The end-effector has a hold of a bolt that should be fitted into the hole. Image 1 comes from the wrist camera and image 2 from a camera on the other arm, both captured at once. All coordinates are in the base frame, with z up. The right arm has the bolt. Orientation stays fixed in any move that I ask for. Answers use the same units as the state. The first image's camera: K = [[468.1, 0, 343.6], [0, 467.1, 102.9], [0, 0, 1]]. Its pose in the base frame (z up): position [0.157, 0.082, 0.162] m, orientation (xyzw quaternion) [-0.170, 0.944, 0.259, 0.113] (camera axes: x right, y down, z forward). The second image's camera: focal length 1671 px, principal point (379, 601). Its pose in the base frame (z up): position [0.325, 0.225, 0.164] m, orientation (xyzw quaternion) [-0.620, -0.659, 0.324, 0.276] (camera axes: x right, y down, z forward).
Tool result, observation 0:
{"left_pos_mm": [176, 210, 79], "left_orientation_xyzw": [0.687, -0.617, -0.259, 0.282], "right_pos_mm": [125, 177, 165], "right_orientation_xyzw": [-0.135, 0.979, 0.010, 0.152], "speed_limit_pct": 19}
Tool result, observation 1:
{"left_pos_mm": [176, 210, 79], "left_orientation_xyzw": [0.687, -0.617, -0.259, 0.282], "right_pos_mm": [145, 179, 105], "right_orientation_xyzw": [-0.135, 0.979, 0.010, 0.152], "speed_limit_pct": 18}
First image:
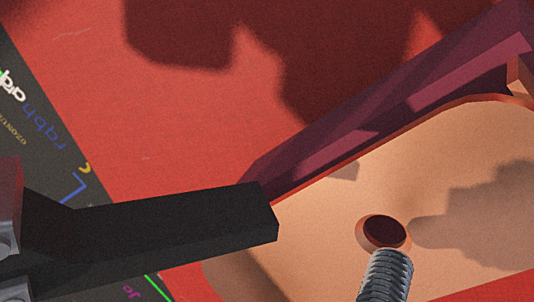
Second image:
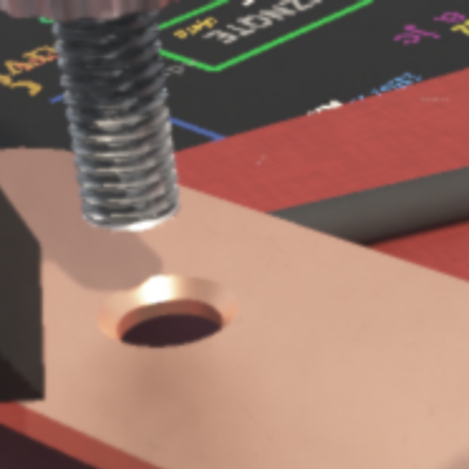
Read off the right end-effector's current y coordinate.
179 mm
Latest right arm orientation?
[-0.135, 0.979, 0.010, 0.152]
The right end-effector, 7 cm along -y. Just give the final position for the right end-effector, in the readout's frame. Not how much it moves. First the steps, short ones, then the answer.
Now at [145, 179, 105]
Move by [0, -70, 0]
x: 145 + 0 = 145
y: 179 - 70 = 109
z: 105 + 0 = 105
Answer: [145, 109, 105]
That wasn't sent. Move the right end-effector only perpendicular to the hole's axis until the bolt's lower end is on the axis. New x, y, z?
[149, 183, 105]
